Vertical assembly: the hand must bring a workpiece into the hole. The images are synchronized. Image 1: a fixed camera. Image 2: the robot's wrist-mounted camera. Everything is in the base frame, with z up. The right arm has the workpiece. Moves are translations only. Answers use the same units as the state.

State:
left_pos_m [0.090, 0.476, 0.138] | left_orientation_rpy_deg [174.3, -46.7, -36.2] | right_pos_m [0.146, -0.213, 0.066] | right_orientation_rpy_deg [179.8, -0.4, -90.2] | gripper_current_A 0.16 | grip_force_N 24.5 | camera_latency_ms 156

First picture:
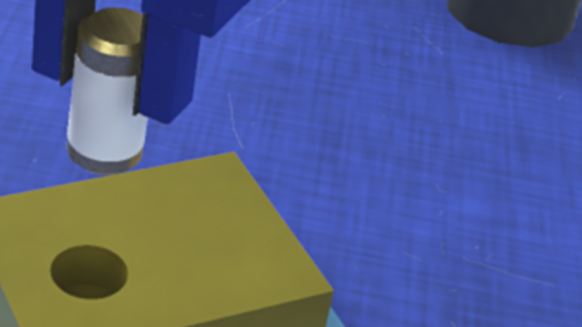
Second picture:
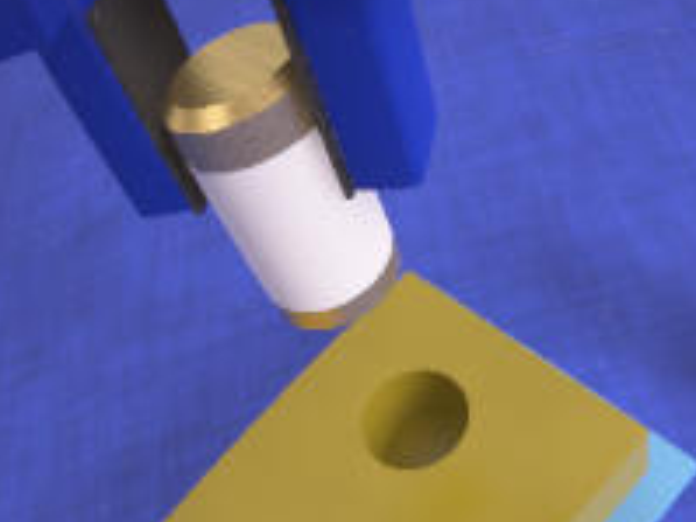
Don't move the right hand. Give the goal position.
[0.146, -0.213, 0.066]

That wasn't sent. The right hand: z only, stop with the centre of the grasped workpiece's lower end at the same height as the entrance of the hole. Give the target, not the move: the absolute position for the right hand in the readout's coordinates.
[0.146, -0.213, 0.022]
